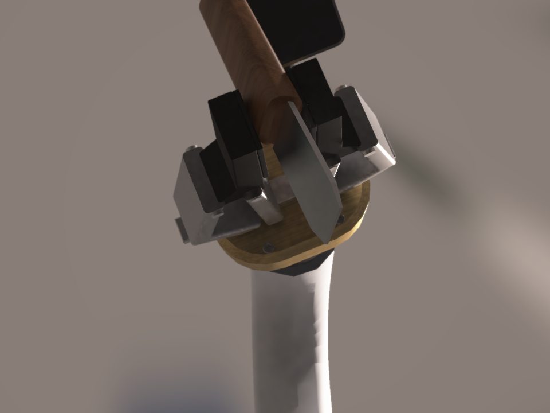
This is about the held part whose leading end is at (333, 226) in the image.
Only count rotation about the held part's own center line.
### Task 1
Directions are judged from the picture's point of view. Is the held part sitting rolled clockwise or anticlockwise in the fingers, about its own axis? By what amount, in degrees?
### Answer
clockwise, 30 degrees

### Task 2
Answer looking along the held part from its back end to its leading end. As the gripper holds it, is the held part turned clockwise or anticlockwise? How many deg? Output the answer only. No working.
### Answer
anticlockwise, 30 degrees

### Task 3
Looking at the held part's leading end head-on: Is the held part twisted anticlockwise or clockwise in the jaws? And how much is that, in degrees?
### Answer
clockwise, 30 degrees

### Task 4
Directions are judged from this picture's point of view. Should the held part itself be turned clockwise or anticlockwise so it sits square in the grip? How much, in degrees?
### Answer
anticlockwise, 30 degrees

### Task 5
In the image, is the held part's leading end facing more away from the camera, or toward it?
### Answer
toward
